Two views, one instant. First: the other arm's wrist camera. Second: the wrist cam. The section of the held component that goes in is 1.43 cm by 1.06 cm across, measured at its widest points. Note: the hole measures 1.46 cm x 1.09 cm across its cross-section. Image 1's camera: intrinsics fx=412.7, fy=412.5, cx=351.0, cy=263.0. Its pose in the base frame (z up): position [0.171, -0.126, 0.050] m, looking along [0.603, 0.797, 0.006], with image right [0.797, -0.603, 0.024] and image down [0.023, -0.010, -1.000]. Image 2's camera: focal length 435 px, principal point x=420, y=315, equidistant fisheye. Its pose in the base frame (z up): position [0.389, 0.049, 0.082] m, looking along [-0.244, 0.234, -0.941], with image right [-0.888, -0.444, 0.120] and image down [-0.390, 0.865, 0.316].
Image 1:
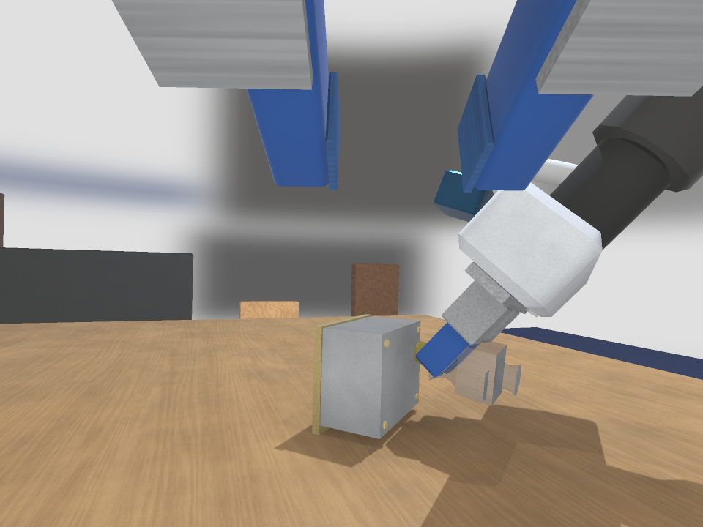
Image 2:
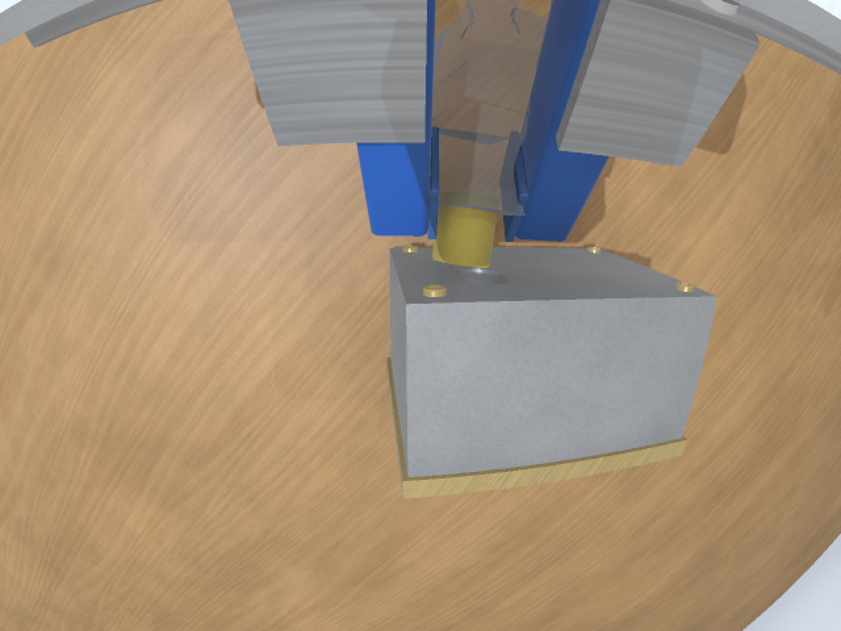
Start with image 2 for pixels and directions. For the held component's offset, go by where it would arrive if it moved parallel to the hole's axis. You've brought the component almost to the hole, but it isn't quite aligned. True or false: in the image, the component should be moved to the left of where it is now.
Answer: False
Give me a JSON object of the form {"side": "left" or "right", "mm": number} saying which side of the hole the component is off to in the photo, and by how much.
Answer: {"side": "left", "mm": 4}
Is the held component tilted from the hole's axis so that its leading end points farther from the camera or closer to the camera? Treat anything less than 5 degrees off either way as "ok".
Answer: closer
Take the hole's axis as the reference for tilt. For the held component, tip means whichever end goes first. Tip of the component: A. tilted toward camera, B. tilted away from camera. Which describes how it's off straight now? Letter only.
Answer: A
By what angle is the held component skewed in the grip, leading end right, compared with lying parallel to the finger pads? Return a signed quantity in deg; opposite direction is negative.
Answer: -7
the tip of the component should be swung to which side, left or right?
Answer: right
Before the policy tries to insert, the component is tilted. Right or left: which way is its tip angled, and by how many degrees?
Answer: Left, 6 degrees
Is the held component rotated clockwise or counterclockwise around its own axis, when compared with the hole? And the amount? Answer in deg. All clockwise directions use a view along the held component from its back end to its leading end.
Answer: 9 degrees counterclockwise
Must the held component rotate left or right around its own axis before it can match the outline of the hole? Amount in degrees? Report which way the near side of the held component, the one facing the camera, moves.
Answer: 9 degrees left
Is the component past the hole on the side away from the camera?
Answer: No
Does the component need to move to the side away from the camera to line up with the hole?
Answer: Yes
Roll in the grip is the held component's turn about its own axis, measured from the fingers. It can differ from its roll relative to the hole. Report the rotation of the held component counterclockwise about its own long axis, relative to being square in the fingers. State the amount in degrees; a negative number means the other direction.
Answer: 17
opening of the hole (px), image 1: x=411, y=352
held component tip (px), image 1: x=418, y=351
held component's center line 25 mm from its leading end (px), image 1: x=455, y=362
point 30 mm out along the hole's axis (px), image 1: x=460, y=358
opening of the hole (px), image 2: x=479, y=276
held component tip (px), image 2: x=460, y=263
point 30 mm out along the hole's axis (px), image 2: x=483, y=131
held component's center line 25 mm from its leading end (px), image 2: x=476, y=145
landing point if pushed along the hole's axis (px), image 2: x=459, y=276
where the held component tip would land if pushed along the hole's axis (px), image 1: x=414, y=351
